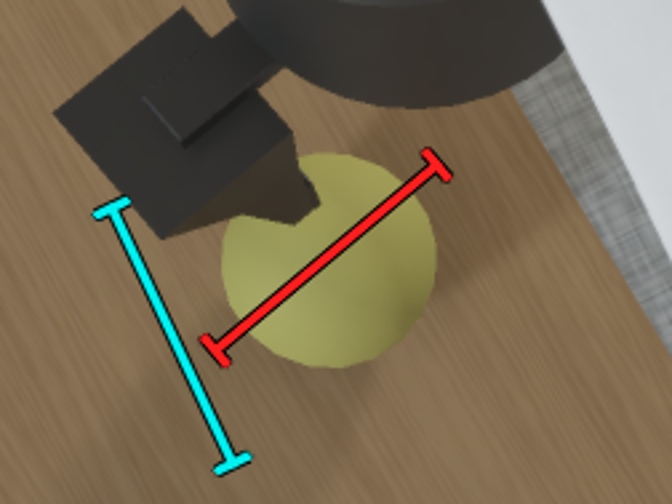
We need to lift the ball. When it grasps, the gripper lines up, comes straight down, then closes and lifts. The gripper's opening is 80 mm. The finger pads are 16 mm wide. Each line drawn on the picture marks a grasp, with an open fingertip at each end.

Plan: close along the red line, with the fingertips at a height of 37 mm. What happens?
It's held firmly, and lifts cleanly.
